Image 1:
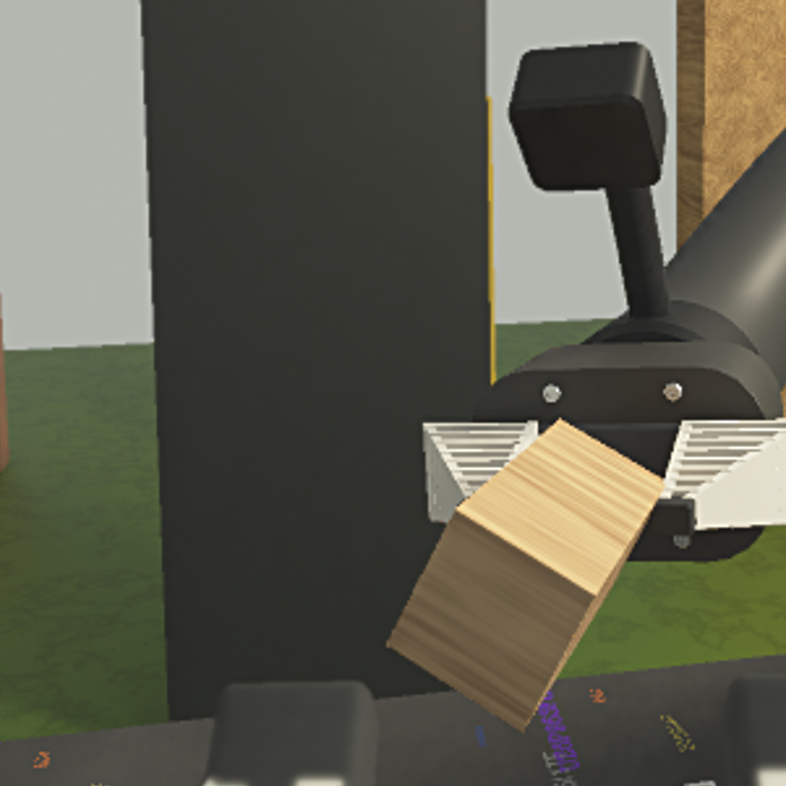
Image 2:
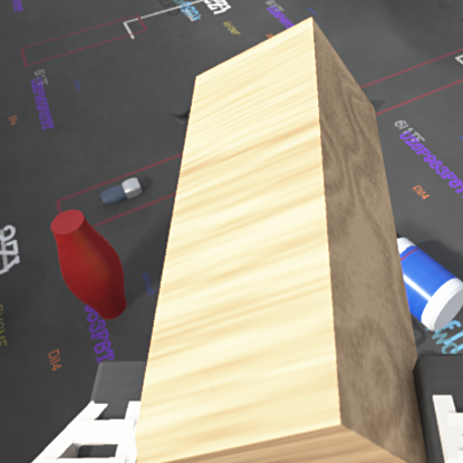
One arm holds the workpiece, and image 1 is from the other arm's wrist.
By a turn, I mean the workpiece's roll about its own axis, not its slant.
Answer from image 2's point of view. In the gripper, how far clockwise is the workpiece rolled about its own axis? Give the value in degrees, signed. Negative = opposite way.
-31

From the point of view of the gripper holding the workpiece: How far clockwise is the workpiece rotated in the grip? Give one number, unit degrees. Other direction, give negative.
-31

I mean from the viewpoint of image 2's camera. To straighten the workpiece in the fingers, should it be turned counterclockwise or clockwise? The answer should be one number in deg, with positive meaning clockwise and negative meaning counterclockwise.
31
